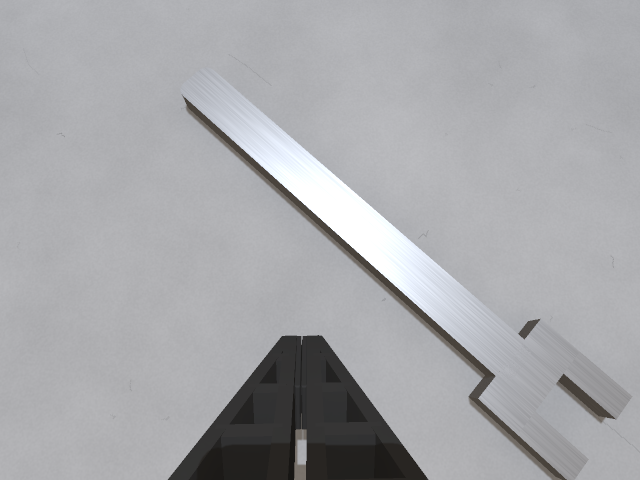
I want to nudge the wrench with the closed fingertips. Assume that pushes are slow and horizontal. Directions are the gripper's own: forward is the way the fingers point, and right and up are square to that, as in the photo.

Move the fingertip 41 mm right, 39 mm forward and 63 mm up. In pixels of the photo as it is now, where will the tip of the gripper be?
(421, 131)

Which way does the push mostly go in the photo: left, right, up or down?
up

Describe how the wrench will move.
It slides, and turns clockwise by about 35° (seen from above).

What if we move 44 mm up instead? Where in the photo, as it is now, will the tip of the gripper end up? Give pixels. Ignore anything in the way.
(300, 209)
